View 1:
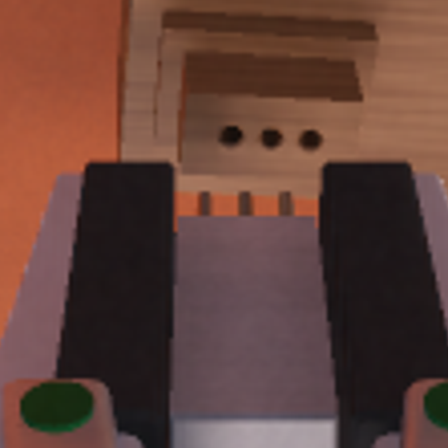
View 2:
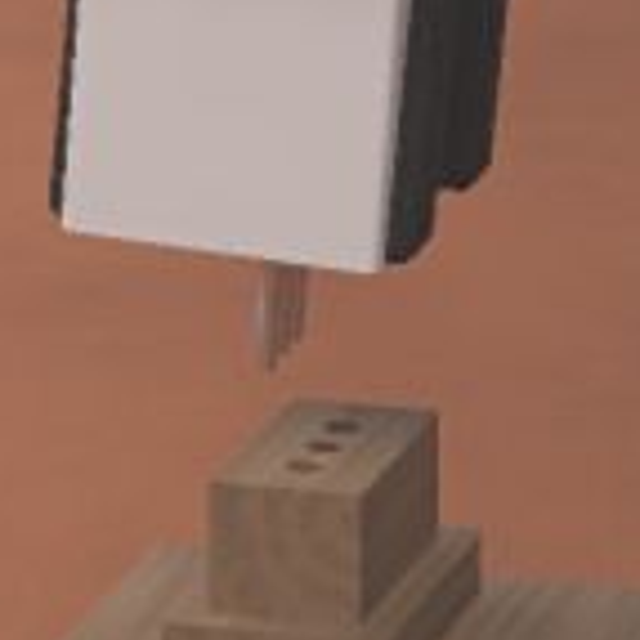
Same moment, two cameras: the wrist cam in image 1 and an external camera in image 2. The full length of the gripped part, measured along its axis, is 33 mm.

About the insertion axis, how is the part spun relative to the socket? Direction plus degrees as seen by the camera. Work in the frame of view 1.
CCW 5°

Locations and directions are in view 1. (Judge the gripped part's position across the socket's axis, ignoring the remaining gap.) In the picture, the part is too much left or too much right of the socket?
Too much left

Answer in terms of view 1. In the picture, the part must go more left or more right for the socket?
More right

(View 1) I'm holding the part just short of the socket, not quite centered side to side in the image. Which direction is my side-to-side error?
Leftward.

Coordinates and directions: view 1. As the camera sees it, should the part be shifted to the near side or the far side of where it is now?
the near side

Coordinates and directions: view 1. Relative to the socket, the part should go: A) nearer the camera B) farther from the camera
A

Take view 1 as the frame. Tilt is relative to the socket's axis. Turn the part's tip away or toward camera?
toward

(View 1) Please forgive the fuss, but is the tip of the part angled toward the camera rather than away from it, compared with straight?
No

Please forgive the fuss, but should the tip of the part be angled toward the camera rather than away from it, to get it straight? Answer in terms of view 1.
Yes

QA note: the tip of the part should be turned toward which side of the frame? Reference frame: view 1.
Left

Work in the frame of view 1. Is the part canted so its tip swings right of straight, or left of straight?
Right

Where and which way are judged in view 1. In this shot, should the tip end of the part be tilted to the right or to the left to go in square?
It should be tilted to the left.
